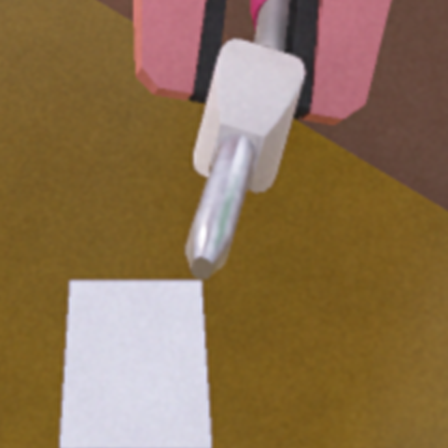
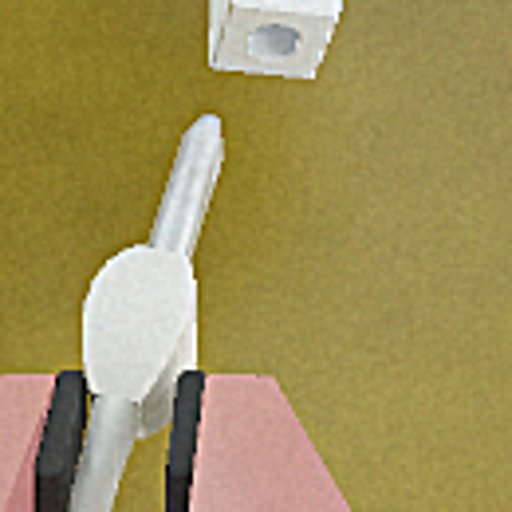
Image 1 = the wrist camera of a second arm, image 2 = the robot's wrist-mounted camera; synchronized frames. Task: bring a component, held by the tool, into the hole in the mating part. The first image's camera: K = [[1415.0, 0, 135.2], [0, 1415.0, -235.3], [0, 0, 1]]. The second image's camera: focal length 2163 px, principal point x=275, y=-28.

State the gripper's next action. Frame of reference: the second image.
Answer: Tilt the component's tail end 13.9 degrees right and 3.8 degrees to the far side, pivoting on its tip. Roll it 11.1 degrees clockwise, as seen from its tail end. Move the component 5.6 mm right. Then guide it straight in.

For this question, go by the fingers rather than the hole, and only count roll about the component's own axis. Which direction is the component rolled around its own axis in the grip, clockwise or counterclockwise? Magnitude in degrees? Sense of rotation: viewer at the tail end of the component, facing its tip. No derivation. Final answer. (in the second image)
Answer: Clockwise, 0.5 degrees
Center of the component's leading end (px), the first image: x=201, y=268
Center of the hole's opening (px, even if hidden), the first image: x=135, y=337
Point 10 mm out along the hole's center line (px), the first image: x=135, y=253
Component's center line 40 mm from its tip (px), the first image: x=275, y=24
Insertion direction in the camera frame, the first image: [0.00, 0.35, -0.94]
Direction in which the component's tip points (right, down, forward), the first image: [-0.25, 0.36, -0.90]
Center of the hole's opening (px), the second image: x=273, y=43
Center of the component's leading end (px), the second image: x=210, y=122
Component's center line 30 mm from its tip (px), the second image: x=116, y=417
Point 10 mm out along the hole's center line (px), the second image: x=273, y=137
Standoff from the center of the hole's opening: 8.8 mm
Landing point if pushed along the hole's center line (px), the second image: x=212, y=40
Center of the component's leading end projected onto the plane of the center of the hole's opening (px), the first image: x=206, y=343

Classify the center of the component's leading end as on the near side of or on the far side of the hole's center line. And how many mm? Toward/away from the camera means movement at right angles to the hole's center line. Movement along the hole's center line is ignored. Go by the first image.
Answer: Far side, 0.8 mm

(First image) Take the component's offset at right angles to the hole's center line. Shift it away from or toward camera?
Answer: Toward
